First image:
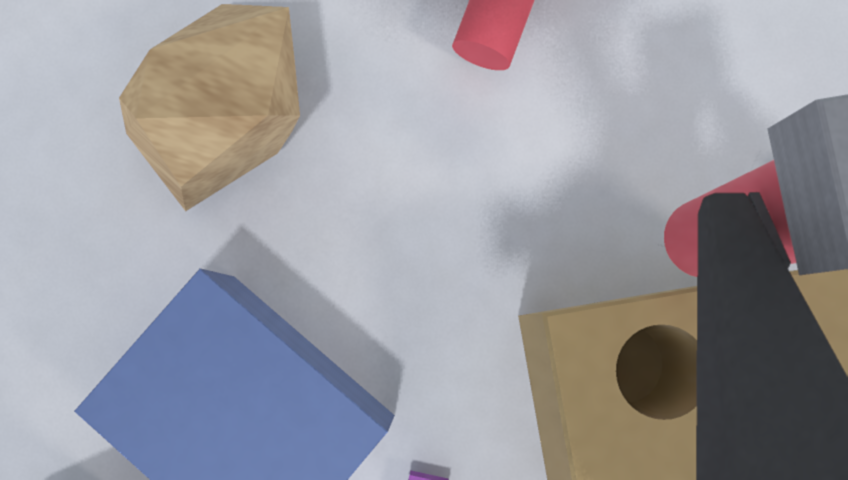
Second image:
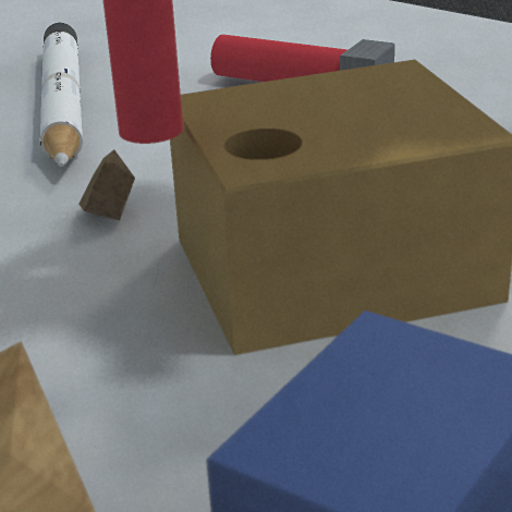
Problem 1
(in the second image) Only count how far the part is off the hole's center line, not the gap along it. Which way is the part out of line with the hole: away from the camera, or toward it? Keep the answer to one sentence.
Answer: It is out of line away from the camera.
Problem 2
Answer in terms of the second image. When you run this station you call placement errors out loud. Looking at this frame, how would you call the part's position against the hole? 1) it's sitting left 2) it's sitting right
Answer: 1
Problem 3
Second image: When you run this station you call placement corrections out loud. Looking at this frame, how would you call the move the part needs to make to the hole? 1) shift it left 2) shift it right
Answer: 2
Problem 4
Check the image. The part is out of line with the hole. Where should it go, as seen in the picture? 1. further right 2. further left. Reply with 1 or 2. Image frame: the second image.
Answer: 1
